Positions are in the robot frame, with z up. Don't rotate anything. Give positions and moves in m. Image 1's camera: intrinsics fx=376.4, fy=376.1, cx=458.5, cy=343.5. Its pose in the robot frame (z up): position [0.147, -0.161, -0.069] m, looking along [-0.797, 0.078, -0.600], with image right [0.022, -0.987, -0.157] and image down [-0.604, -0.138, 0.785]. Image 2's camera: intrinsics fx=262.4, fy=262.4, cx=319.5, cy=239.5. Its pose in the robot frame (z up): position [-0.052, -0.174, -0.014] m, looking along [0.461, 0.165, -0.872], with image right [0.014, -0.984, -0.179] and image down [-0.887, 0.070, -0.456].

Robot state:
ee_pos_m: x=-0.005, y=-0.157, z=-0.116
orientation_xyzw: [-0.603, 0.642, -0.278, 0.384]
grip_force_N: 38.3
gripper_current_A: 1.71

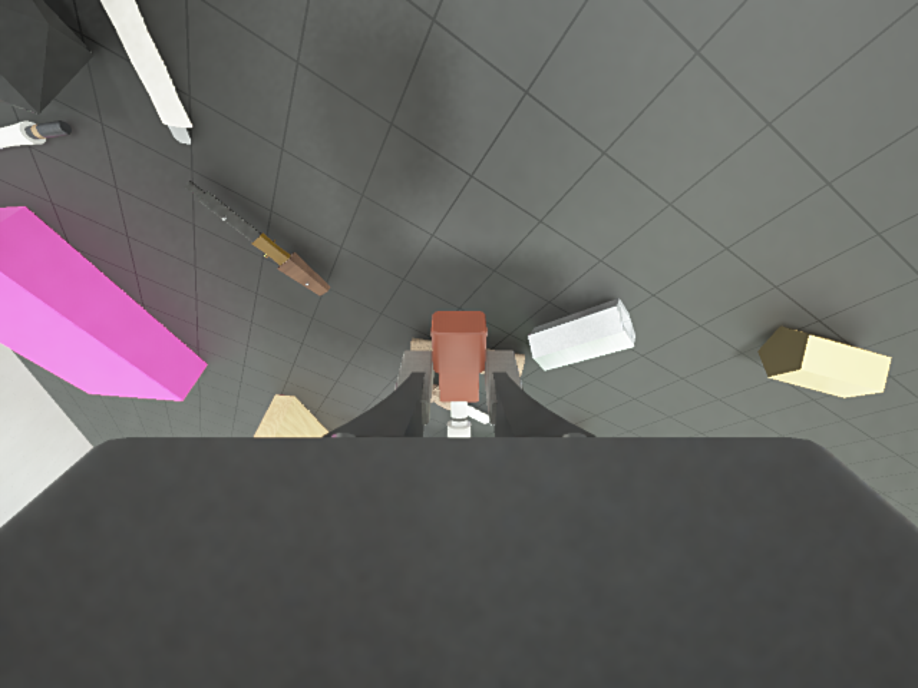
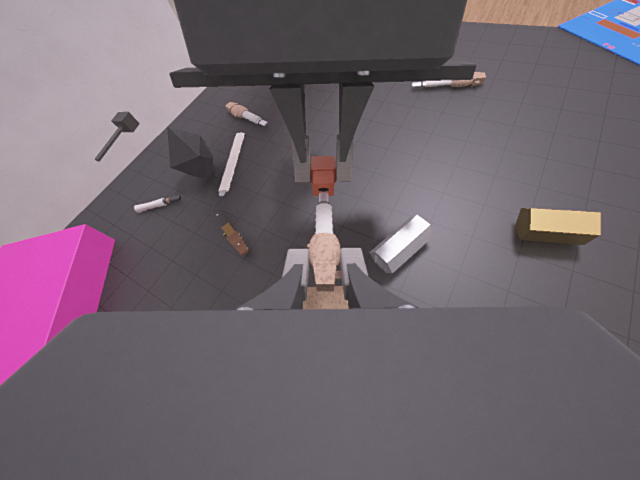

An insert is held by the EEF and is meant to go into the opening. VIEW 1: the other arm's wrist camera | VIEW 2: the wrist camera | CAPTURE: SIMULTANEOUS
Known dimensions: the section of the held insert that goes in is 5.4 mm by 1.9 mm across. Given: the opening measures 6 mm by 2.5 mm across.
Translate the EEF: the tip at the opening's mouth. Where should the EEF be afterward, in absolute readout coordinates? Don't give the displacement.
x=-0.001, y=-0.157, z=-0.117
